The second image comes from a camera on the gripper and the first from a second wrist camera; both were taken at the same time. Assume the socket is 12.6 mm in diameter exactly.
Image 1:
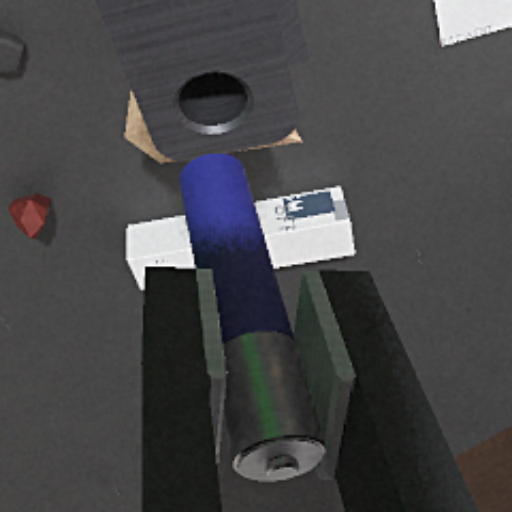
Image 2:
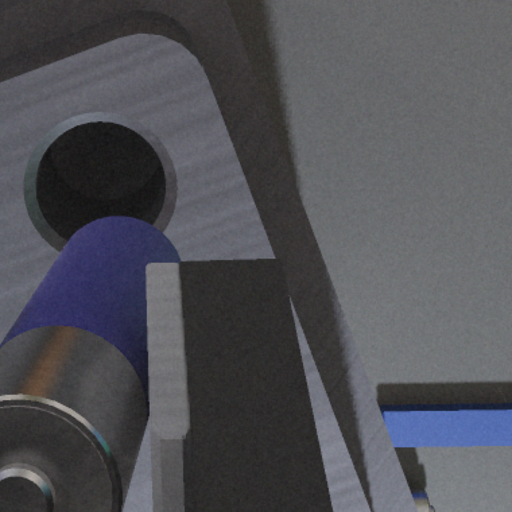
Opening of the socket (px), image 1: (213, 103)
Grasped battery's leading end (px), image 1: (211, 175)
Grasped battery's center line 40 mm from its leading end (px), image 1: (272, 426)
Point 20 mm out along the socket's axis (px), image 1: (222, 183)
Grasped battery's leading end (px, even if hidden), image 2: (120, 278)
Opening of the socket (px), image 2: (100, 188)
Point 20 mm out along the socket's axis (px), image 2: (93, 236)
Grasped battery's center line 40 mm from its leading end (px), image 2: (35, 465)
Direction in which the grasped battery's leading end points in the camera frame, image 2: [0.14, -0.09, 0.99]
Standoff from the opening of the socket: 21 mm
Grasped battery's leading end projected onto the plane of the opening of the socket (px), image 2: (123, 220)
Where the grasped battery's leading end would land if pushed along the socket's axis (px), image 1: (203, 90)
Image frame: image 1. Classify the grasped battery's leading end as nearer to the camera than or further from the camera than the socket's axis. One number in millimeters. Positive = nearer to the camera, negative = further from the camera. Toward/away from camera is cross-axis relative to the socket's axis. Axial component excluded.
3
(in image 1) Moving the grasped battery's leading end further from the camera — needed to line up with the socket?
Yes
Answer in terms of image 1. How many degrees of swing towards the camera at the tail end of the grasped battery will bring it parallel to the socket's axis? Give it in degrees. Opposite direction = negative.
1.2
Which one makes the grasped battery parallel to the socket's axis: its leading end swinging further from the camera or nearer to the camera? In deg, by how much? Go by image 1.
Further, 1.2°
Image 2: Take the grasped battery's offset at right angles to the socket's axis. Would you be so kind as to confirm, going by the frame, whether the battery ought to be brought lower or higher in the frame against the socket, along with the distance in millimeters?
Higher, 3 mm
